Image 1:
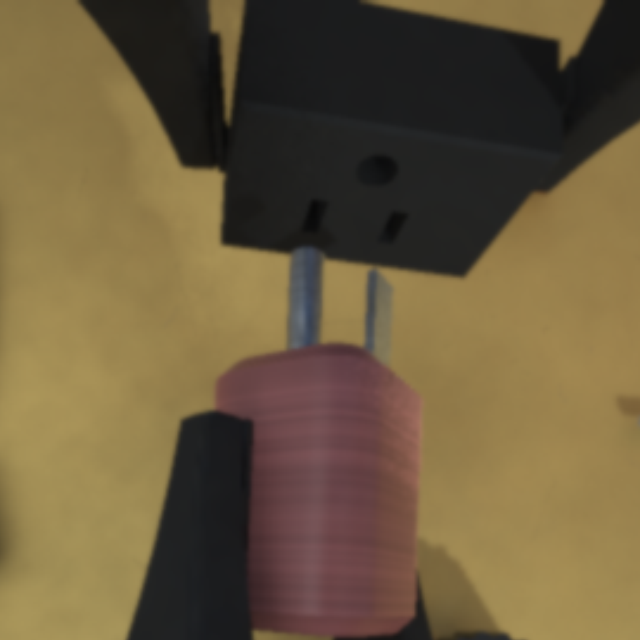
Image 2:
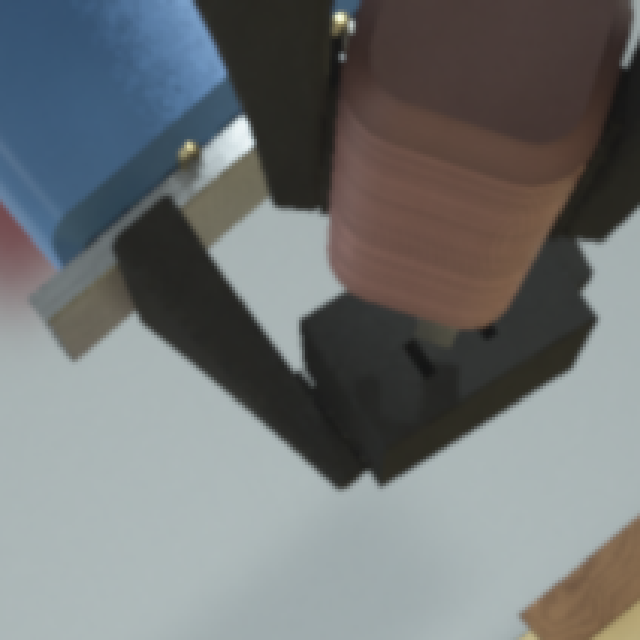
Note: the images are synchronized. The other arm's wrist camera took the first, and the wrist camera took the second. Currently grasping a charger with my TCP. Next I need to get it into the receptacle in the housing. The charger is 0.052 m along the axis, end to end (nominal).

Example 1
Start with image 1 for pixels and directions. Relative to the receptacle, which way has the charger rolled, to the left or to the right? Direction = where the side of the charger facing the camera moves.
Left
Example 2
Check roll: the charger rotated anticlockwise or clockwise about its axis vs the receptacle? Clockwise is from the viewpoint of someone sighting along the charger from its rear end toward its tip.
Anticlockwise
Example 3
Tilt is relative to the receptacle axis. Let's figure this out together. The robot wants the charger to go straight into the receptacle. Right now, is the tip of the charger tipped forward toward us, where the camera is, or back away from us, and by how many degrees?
Forward toward us, 6 degrees.
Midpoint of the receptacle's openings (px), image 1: (363, 200)
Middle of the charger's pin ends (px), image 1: (326, 271)
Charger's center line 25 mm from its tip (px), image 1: (319, 441)
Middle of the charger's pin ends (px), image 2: (413, 291)
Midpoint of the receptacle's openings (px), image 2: (434, 316)
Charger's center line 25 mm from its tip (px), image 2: (442, 195)
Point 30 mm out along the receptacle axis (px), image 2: (456, 196)
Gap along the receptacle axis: 12 mm
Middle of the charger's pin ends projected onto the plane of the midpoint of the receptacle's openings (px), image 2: (408, 333)
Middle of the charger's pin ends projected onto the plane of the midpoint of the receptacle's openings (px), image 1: (328, 195)
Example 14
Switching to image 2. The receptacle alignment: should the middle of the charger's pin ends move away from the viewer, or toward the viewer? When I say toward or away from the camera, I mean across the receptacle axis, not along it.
Away
